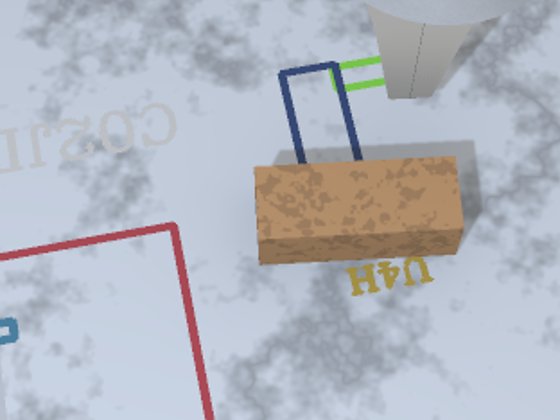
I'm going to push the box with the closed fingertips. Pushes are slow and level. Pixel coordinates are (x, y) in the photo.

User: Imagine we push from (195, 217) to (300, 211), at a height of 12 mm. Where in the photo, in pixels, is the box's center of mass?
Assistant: (356, 211)

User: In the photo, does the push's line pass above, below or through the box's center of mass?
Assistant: Through it

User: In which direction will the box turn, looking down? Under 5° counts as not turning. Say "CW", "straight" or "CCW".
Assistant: straight
